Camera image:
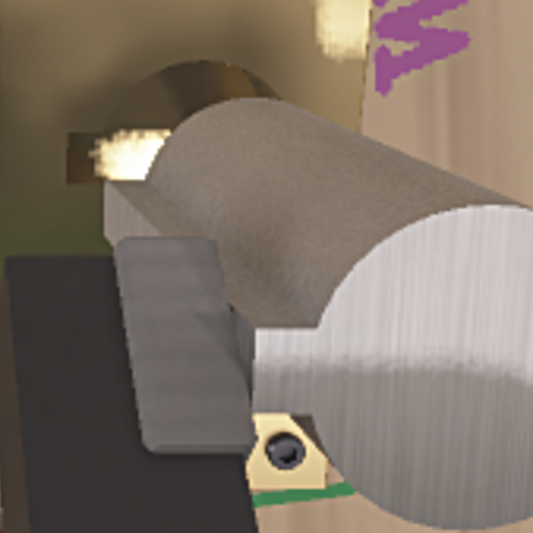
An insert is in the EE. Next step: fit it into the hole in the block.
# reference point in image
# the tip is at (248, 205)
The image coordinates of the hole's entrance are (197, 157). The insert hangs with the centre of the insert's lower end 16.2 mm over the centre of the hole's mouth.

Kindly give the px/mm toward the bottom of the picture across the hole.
8.8

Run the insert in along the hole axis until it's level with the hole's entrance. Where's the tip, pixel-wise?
(205, 160)

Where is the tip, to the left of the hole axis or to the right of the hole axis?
Right

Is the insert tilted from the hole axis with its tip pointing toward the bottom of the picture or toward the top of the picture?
Down

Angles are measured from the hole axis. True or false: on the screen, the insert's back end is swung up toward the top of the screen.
True

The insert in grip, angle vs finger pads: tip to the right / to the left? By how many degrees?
Left, 1 deg

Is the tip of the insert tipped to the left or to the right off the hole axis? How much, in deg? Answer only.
Left, 1 deg

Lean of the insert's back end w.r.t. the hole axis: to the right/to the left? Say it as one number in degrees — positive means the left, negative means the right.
-1

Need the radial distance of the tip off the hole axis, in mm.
1.0 mm
